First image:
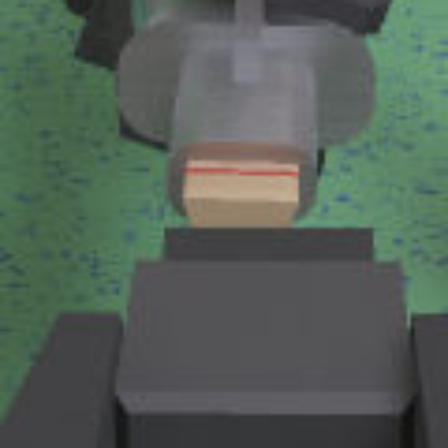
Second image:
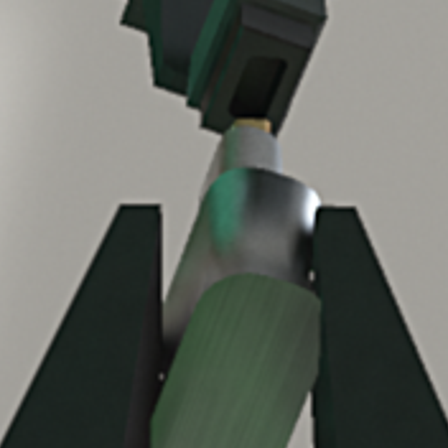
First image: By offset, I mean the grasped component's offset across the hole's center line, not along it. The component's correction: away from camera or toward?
Toward the camera.
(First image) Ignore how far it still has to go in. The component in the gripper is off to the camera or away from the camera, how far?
Away from the camera, 1.0 mm.
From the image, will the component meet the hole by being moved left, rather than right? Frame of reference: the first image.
No
